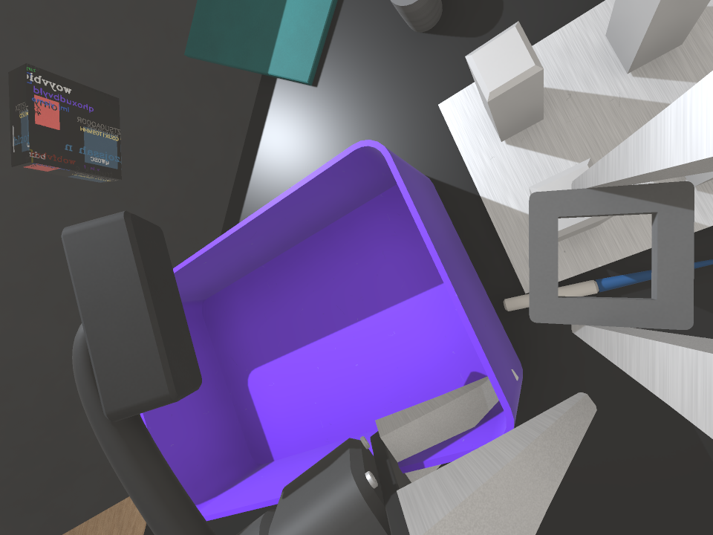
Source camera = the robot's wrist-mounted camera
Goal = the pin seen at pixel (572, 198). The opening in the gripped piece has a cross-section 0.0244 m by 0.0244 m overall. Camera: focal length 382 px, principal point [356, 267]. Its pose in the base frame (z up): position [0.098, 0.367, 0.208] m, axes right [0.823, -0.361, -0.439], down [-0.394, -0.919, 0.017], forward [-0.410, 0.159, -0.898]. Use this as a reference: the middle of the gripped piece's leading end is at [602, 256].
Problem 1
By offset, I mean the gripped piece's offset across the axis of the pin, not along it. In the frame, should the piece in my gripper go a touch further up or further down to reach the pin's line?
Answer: up
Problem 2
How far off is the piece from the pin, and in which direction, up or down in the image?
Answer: 19.8 mm down
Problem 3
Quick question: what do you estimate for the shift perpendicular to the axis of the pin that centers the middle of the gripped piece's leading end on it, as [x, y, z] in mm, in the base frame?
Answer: [1.2, 21.0, 0.0]
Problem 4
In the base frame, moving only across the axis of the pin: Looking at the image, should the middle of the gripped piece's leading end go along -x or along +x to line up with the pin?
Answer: +x
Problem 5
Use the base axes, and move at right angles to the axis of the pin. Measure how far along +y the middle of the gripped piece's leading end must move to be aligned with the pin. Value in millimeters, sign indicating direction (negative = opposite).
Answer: +21.0
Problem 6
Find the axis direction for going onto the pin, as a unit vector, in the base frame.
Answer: [0.00, 0.00, -1.00]
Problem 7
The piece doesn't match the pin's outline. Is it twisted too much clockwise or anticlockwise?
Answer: clockwise
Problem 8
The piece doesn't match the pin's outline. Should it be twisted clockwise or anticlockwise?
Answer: anticlockwise
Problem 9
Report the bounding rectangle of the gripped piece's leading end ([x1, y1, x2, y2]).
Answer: [528, 183, 686, 327]
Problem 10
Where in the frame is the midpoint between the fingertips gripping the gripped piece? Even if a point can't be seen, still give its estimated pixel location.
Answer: [576, 257]
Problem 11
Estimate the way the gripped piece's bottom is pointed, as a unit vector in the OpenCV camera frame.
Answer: [0.39, -0.02, 0.92]
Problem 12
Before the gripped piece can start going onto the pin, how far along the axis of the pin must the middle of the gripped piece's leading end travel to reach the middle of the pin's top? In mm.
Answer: Hard to tell from nearly end-on: probably 8 to 24 mm. A look from the side would settle it.
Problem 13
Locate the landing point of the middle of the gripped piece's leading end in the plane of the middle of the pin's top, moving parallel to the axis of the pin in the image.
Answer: [597, 257]
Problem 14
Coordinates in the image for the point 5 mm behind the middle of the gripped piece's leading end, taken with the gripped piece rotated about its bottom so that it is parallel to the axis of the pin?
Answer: [604, 256]
